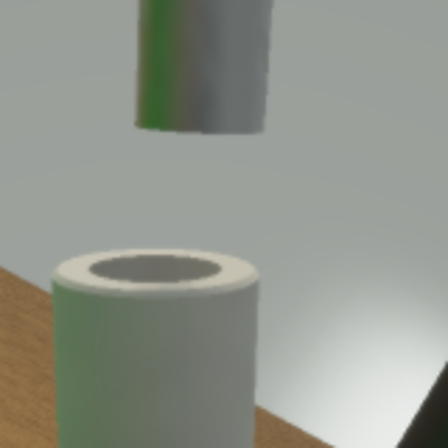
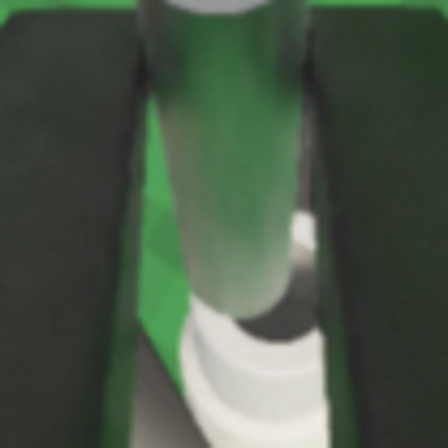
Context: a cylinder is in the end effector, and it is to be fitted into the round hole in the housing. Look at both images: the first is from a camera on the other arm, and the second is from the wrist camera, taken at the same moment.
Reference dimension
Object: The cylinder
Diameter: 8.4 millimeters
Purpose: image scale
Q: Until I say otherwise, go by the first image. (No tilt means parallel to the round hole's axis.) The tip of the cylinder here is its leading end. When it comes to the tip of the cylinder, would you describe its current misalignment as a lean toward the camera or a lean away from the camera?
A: Toward
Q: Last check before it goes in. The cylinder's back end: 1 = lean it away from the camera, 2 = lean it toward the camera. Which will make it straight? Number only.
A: 2
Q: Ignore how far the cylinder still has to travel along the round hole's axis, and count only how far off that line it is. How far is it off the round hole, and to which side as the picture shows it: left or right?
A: 2.9 mm to the right
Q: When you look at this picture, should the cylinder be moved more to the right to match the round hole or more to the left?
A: left
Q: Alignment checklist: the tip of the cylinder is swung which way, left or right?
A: left
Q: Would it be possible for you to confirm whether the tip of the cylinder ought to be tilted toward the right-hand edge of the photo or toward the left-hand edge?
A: It ought to be tilted toward the right-hand edge.
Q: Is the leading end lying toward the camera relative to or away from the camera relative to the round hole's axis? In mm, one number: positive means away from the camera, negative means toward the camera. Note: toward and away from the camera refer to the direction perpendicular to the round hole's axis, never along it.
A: -1.4
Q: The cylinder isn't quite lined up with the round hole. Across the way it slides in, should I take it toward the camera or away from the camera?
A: away
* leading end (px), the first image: (199, 128)
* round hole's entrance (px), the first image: (155, 268)
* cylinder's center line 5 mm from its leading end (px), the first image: (203, 43)
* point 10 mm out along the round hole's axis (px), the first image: (154, 111)
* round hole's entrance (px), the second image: (277, 290)
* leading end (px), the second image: (238, 265)
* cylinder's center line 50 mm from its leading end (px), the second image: (228, 100)
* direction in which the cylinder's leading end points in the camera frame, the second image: [0.00, 0.28, 0.96]
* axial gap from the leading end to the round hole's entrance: 9.1 mm
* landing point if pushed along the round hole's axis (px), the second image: (238, 292)
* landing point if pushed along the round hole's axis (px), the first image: (197, 272)
